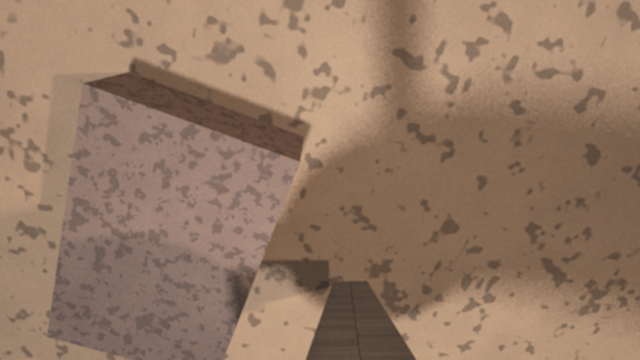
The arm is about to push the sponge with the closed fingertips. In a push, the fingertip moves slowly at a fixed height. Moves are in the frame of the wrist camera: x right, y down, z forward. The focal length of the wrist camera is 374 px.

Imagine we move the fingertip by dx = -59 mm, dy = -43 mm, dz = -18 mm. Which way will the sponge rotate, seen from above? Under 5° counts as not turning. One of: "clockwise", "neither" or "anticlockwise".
anticlockwise

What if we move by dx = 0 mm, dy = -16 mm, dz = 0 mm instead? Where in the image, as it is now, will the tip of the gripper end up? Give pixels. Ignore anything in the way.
[349, 252]
